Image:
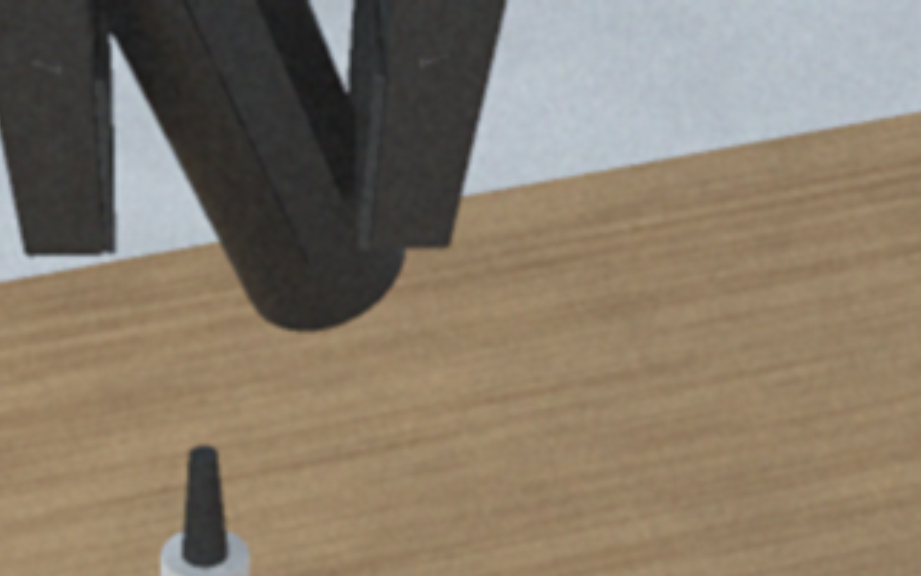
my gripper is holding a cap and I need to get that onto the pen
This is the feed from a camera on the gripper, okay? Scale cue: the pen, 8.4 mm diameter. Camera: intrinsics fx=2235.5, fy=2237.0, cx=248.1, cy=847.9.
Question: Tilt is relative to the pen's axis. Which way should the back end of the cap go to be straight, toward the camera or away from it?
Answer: Away from the camera, by 18°.

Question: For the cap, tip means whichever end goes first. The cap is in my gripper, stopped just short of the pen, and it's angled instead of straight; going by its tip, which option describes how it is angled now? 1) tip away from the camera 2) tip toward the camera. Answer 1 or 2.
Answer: 1

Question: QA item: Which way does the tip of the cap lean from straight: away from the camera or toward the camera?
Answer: The tip leans 18° away from the camera.

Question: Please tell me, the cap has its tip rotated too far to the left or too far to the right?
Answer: Too far to the right.

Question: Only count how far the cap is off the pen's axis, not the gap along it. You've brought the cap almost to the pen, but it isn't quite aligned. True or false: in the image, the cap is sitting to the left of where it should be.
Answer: False
